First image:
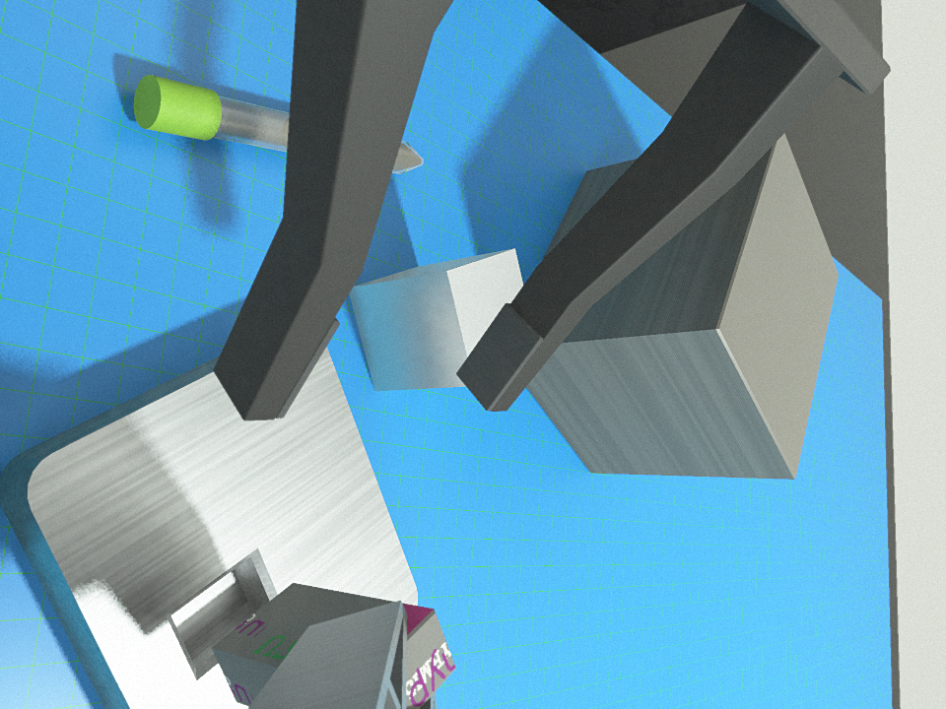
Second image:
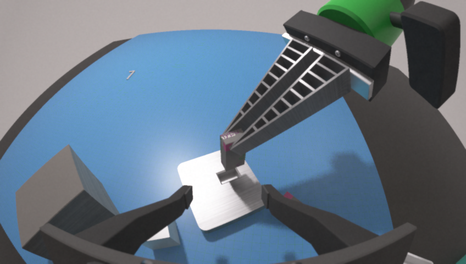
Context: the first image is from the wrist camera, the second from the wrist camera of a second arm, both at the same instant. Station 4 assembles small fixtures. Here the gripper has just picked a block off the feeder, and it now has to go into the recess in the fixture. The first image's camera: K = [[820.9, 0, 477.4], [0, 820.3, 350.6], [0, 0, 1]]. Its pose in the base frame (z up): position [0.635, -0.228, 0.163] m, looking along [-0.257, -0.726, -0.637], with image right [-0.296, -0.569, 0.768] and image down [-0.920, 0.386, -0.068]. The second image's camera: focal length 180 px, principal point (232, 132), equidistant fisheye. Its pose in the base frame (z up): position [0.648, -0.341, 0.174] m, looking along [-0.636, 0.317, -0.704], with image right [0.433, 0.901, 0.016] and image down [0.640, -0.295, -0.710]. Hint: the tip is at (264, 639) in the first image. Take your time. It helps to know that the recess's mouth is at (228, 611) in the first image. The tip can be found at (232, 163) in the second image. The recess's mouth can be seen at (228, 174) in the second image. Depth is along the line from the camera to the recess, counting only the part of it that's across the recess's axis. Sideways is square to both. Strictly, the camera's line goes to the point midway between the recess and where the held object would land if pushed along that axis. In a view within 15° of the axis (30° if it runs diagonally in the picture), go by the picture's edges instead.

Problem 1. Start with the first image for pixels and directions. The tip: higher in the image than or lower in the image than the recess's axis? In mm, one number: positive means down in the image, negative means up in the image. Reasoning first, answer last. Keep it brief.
Tip at (264, 639), recess at (228, 611)
Gap along the axis ≈ 17.5 mm
Pushed straight in, it lands at (211, 626)
Its miss has a component of 18.0 px down in the image
Scale that way ≈ 5.32 px/mm
Offset = 18.0 / 5.32 = 3.4 mm
So: 3.4
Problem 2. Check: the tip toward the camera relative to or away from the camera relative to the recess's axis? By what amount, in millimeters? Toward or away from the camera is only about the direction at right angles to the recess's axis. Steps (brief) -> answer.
The first image: tip at (264, 639), recess at (228, 611)
The second image: tip at (232, 163), recess at (228, 174)
Let g be the gap along the axis, d the offset away from the first image's camera, and s the offset downward in the first image
s ≈ 3.4 mm
In the first image it looks 7.8 mm out along the axis: 0.58 g + 0.82 d - 0.01 s = 7.8
In the second image it looks 3.9 mm across the axis (right is positive): -0.92 d + 0.4 s = 3.9
Solving: g = 17.4 mm, d = -2.8 mm
So: 2.8 mm toward
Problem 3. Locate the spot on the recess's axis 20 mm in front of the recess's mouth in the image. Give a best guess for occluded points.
(289, 626)
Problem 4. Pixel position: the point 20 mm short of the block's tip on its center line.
(333, 658)
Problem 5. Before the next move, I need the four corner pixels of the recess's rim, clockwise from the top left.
(175, 616), (255, 557), (276, 607), (200, 669)
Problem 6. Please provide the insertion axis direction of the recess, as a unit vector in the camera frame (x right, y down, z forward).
[-0.77, 0.07, 0.64]
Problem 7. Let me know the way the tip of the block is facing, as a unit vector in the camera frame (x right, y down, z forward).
[-0.76, 0.07, 0.64]
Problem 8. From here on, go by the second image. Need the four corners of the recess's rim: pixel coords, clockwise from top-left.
(217, 173), (234, 167), (240, 176), (222, 183)
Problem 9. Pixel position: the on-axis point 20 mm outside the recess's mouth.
(228, 163)
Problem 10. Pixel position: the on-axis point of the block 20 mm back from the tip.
(233, 150)
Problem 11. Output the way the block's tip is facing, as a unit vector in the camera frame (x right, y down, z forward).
[-0.03, 0.71, 0.70]
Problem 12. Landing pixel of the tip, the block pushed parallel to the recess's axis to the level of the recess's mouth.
(232, 173)
